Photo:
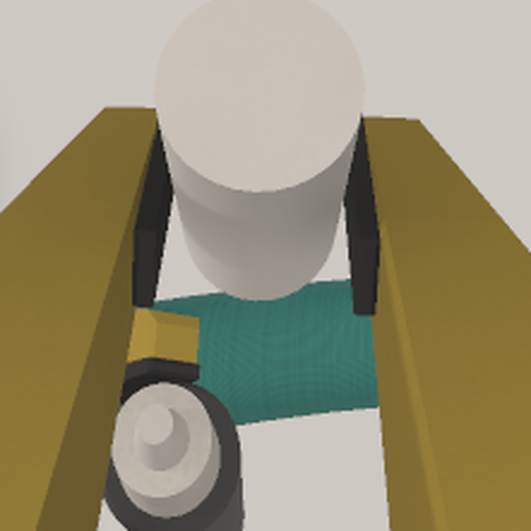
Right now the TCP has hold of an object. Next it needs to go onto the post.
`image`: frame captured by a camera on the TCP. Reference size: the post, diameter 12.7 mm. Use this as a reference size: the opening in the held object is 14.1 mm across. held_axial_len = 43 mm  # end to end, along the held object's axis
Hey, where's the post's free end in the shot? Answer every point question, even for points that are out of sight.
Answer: (155, 423)
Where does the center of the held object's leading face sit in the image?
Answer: (260, 219)
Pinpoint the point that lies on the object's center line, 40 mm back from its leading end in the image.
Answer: (259, 98)
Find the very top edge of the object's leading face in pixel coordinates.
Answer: (261, 143)
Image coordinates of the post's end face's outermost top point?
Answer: (156, 403)
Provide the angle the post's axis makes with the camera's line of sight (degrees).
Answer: 9 degrees
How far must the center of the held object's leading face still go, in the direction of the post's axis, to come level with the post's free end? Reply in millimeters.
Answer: Hard to tell from nearly end-on: about 0 to 6 mm. A look from the side would settle it.
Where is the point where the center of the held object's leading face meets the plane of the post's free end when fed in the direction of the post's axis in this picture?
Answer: (260, 221)
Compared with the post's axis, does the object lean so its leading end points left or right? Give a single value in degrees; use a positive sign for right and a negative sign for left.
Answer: 0
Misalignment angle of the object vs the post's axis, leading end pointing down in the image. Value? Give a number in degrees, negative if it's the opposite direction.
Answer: -2
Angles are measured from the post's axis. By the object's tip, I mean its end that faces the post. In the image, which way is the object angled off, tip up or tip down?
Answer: Tip up
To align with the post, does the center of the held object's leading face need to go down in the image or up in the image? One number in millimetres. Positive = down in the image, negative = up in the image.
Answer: 21.1
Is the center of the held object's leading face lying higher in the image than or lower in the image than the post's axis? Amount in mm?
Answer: Higher, 21.1 mm
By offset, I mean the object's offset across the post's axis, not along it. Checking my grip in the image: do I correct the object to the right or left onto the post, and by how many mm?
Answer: Left, 10.8 mm
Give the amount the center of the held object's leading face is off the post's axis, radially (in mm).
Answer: 23.7 mm
